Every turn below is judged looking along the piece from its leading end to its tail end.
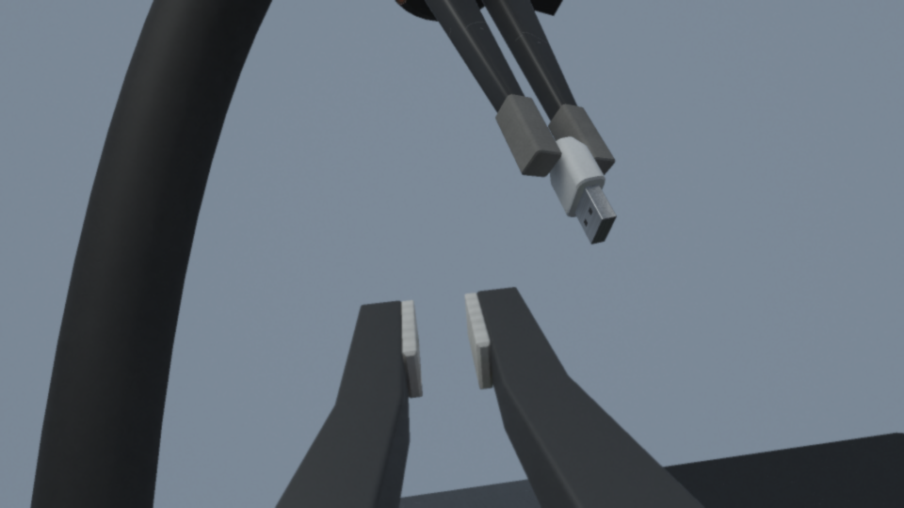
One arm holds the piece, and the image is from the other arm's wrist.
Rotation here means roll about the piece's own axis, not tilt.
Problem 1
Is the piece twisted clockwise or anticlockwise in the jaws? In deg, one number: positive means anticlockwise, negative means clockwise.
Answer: +21
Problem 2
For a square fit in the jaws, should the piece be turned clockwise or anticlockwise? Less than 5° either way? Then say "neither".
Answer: clockwise
